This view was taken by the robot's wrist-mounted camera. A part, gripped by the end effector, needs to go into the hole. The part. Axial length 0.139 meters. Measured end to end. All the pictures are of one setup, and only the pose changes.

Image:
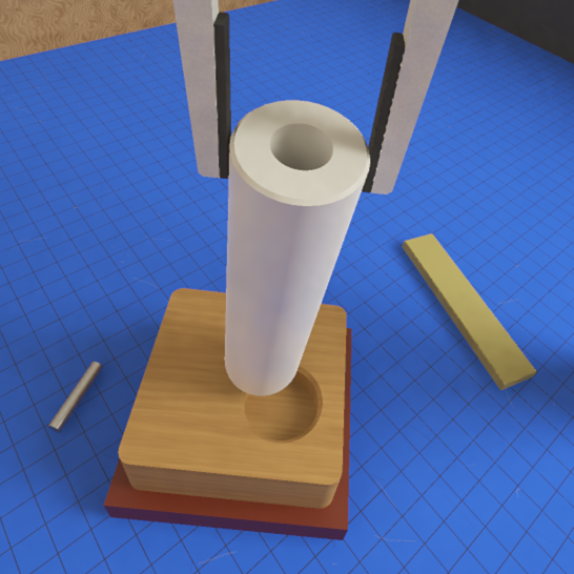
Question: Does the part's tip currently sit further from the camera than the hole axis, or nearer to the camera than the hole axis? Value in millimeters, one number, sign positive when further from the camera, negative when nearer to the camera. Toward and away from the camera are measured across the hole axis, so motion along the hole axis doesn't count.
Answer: 13
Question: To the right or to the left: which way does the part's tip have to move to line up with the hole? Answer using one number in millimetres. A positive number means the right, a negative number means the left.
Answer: 10
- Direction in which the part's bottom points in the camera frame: [-0.16, 0.60, 0.78]

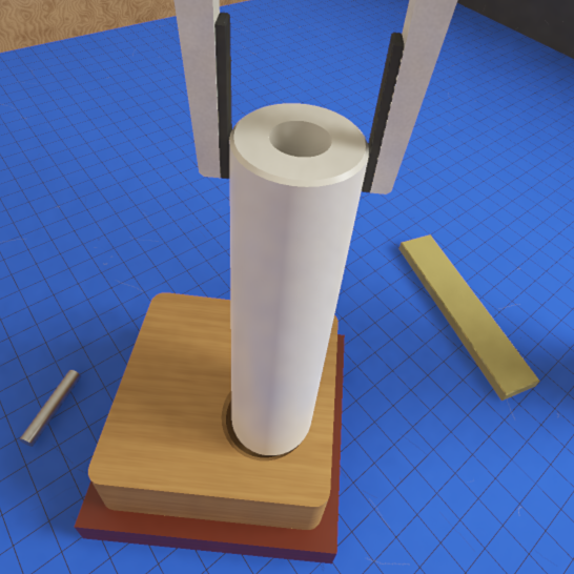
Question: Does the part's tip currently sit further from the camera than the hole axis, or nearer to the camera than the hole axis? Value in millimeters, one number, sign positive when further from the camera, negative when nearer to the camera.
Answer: 0
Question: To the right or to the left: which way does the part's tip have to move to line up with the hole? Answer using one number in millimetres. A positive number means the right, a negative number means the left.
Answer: -2
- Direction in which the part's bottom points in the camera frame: [-0.11, 0.75, 0.65]

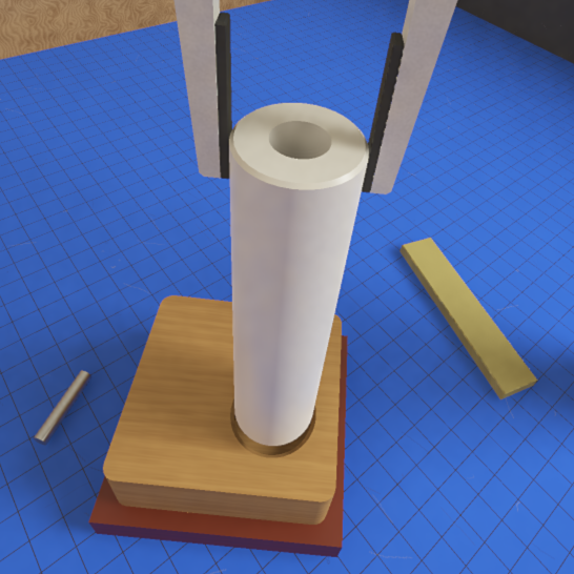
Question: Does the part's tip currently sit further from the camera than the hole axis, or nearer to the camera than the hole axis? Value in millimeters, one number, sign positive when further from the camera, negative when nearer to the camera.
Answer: 0
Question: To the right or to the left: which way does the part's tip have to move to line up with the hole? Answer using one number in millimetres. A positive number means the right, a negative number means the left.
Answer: 0
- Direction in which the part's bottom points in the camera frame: [-0.11, 0.73, 0.68]
